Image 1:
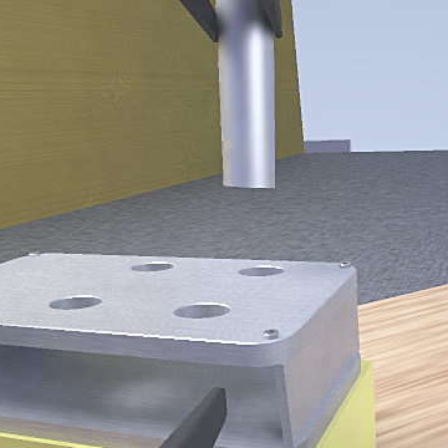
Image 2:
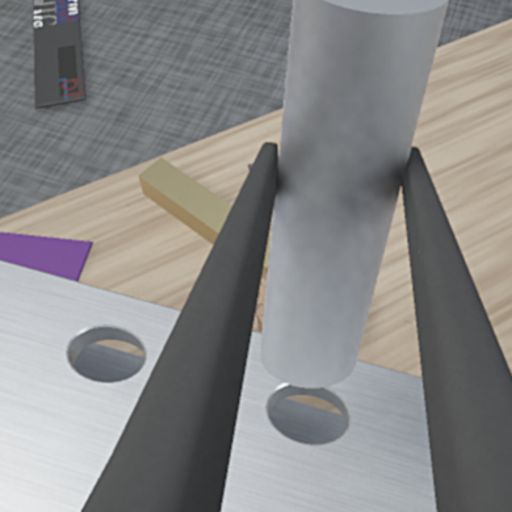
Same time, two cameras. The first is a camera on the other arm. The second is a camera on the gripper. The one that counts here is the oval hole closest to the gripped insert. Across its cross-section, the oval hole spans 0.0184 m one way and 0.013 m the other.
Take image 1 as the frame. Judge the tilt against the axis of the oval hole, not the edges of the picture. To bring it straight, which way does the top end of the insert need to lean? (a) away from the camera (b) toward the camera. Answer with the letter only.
b

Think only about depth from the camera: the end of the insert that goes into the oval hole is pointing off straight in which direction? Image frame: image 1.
Toward the camera
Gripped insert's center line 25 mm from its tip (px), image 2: (322, 275)
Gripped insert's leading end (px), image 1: (249, 186)

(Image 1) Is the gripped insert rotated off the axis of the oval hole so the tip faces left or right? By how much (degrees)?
6° left

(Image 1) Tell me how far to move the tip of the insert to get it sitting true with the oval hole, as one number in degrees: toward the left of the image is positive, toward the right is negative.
-6°

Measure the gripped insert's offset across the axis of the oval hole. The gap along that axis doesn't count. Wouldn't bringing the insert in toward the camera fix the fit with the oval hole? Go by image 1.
No

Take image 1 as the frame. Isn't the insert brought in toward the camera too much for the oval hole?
Yes
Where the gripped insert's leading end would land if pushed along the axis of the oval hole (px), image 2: (308, 418)
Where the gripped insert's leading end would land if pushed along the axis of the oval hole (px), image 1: (261, 272)

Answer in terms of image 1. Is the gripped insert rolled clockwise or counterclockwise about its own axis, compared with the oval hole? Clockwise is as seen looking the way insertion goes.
Counterclockwise

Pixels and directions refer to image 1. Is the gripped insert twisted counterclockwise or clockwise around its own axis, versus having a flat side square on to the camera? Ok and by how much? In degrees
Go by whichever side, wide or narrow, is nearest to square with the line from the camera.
13° clockwise
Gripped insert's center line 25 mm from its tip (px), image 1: (247, 108)
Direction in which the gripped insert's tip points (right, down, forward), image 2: [-0.12, 0.74, 0.66]
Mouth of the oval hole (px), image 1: (261, 270)
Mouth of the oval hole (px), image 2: (308, 412)
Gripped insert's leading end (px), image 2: (308, 356)
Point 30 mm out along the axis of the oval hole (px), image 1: (250, 188)
